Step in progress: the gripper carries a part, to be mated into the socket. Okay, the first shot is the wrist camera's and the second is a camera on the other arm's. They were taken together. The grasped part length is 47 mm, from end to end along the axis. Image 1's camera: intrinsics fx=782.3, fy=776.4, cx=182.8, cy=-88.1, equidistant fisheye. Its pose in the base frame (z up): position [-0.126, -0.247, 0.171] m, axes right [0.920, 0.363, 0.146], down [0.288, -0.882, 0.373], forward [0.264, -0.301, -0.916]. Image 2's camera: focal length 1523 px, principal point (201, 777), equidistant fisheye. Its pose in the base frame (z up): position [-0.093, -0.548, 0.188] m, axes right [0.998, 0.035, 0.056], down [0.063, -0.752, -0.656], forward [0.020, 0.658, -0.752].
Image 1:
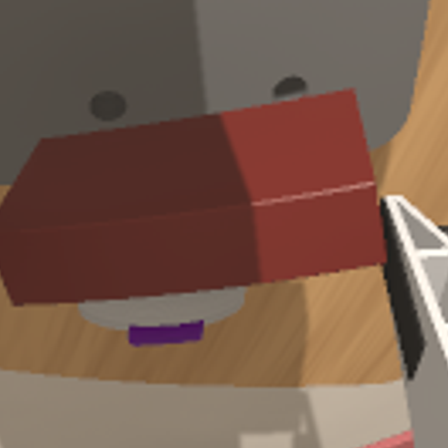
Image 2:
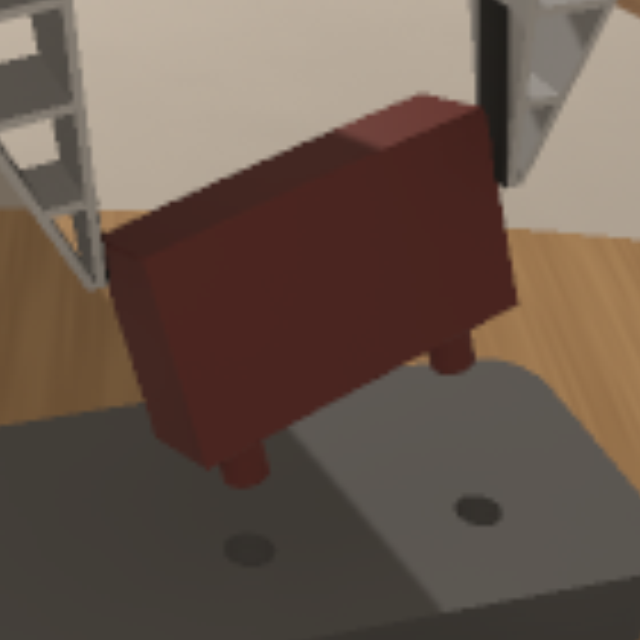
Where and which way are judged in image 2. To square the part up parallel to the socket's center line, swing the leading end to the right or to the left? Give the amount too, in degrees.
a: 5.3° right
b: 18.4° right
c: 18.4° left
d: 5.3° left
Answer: c

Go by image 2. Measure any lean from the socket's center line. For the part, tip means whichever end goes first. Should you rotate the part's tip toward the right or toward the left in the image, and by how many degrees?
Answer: Toward the left, 18.4°

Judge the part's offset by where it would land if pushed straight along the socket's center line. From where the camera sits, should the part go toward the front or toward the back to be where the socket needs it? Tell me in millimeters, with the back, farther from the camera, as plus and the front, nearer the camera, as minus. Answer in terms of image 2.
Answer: -4.4 mm

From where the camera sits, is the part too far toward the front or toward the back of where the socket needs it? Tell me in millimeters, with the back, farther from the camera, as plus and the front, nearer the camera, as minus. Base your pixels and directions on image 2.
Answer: +4.4 mm

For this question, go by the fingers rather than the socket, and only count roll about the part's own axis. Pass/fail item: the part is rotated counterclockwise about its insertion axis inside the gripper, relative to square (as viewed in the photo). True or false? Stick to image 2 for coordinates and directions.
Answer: True

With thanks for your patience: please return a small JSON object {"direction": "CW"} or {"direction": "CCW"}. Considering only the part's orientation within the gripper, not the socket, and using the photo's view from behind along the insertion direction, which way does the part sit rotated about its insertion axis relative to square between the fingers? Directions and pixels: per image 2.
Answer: {"direction": "CCW"}

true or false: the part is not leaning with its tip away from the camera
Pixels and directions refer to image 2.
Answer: true

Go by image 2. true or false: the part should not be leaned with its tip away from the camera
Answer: false

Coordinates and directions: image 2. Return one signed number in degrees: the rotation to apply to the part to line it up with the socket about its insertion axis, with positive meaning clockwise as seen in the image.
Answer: 13.3

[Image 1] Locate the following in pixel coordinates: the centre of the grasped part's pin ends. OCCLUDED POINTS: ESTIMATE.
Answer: (205, 129)

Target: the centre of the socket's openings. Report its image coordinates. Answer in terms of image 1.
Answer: (200, 99)

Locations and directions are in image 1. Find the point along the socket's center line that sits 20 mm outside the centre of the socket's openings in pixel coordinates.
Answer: (215, 151)

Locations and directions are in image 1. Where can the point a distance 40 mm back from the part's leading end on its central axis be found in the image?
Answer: (184, 233)

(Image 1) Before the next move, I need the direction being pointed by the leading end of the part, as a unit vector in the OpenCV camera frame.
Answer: [0.11, -0.18, 0.98]

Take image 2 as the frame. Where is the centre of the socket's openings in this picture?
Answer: (367, 529)

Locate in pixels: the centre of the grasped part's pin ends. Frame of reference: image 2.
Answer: (354, 418)

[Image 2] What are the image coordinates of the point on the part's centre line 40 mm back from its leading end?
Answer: (303, 206)

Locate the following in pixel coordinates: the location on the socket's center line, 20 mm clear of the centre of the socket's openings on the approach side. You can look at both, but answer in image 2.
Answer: (383, 437)

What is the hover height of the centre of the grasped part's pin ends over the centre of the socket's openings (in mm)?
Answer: 19.9 mm

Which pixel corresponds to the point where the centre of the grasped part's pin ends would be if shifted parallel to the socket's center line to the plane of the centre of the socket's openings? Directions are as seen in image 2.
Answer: (340, 509)

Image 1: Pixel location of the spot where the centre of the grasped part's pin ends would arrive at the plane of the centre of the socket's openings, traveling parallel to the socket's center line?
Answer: (190, 78)

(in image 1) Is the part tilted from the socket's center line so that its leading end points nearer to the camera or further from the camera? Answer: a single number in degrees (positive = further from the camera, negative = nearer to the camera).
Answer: 14.7

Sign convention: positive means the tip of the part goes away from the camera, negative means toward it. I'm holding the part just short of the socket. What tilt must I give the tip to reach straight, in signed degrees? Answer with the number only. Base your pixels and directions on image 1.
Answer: -14.7
